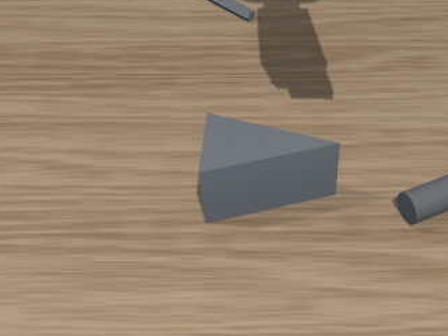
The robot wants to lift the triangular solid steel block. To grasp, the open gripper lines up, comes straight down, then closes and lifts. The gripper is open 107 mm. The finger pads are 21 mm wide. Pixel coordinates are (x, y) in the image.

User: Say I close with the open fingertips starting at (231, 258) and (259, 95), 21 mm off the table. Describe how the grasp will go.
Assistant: It's held firmly, and lifts cleanly.
